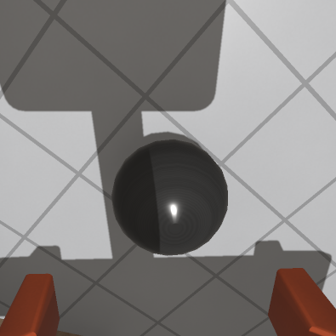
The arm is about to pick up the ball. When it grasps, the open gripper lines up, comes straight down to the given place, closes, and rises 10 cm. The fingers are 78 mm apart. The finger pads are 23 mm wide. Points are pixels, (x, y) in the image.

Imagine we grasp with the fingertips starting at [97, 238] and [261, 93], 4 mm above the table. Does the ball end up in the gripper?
Yes
